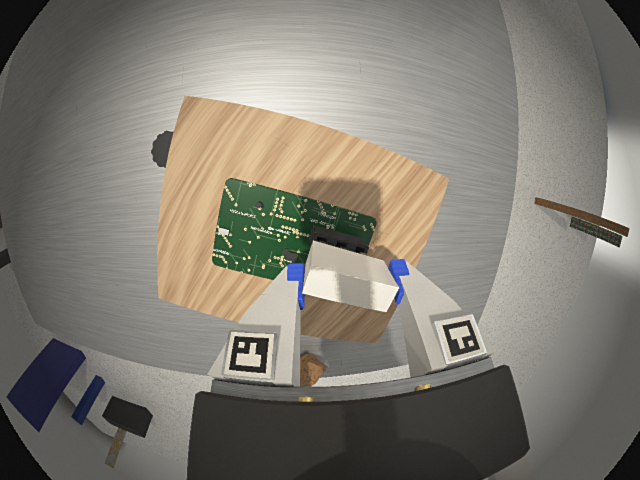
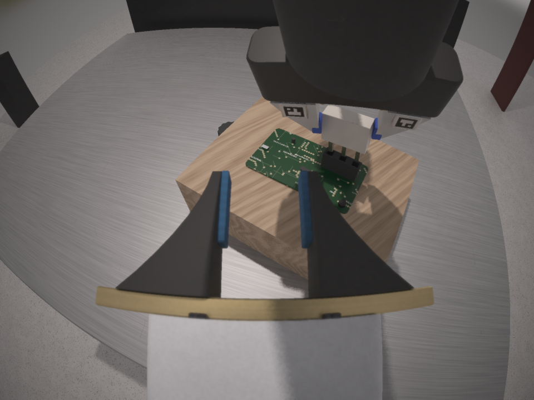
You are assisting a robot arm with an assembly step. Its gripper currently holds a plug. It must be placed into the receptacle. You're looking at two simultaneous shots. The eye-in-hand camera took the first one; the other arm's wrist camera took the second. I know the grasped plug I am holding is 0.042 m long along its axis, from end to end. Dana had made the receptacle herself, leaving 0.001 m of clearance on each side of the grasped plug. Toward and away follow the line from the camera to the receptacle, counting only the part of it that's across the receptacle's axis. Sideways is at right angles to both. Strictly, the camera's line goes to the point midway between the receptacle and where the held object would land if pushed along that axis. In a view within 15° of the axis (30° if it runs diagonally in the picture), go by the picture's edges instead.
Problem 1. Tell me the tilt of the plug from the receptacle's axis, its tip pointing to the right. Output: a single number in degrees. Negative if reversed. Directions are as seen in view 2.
+6
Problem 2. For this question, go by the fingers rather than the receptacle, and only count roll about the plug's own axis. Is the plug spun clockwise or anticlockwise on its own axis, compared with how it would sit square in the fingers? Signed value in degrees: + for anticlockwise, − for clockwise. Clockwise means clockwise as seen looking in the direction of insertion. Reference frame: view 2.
-19
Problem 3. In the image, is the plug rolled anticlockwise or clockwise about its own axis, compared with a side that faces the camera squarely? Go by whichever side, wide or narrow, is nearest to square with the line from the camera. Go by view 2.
Clockwise
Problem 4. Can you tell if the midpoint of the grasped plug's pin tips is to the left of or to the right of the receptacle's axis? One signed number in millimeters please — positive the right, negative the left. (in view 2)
0.0
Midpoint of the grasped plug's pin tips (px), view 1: (342, 250)
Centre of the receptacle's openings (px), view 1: (340, 247)
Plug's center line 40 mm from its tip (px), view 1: (351, 288)
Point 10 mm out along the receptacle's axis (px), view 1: (344, 254)
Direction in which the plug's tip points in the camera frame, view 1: [-0.03, -0.34, 0.94]
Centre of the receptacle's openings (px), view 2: (342, 157)
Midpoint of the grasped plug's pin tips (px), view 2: (343, 154)
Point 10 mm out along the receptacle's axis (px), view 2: (345, 149)
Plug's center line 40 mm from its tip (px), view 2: (348, 117)
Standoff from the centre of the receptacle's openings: 3.9 mm
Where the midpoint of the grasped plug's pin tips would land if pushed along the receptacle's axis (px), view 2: (342, 157)
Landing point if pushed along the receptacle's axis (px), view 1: (340, 247)
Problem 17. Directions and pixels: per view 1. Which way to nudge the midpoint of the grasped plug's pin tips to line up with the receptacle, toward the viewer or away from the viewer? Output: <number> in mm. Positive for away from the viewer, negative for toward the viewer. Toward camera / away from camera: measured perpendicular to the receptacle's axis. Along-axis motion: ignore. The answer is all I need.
0.0
